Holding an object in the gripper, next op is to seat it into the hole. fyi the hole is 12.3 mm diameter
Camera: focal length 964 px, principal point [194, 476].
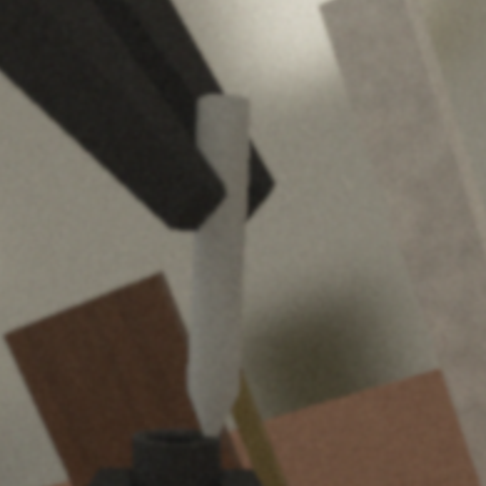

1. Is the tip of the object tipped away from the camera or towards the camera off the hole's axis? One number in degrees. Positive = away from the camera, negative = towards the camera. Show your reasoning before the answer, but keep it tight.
If it were straight, the object would be seen about 80° from end-on
It's seen about 86° from end-on
Its back end leans 86 - 80 = 6° away from the camera, so its tip points towards the camera
Answer: -6
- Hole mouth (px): [176, 436]
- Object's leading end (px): [211, 436]
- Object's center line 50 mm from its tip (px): [222, 164]
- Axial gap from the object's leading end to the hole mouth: 0.9 mm
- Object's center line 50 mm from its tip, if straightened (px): [217, 159]
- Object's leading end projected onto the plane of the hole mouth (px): [211, 440]
